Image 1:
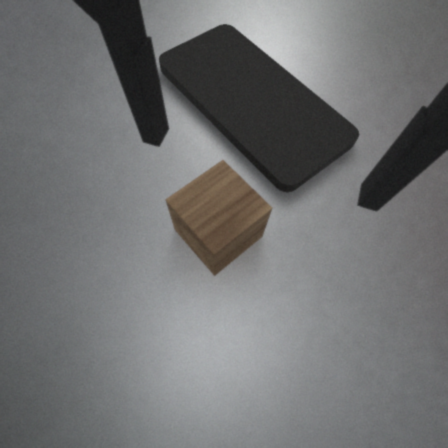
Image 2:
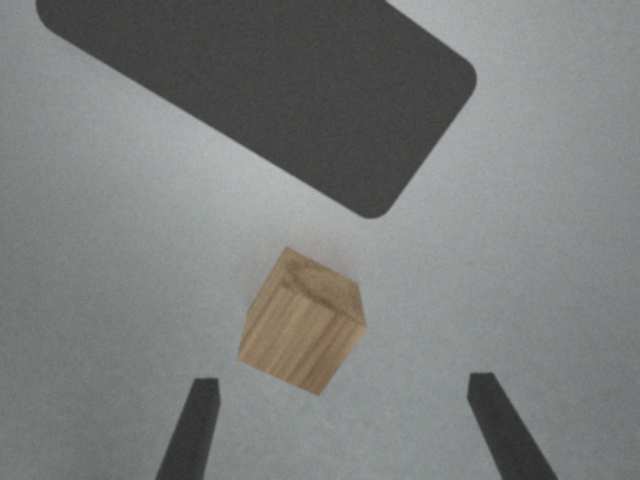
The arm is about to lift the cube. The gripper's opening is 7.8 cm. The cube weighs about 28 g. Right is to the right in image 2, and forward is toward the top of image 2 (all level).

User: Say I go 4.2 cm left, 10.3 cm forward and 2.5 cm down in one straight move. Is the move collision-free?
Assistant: Yes
